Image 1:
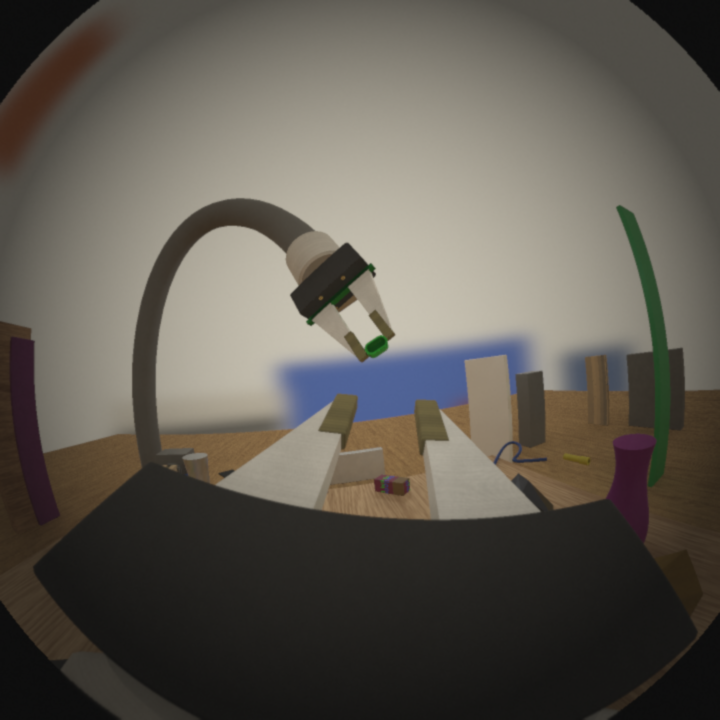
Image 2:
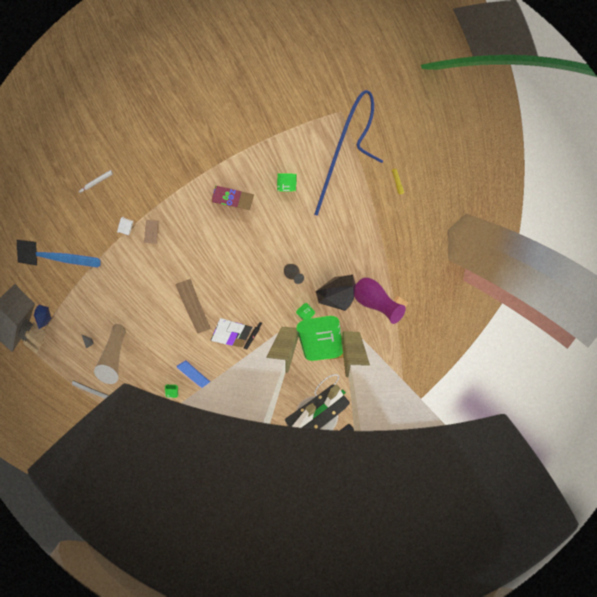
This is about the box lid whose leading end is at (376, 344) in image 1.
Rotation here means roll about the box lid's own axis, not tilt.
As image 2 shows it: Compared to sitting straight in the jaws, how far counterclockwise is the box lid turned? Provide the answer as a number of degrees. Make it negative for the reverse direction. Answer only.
4

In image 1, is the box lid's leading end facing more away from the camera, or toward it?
Toward
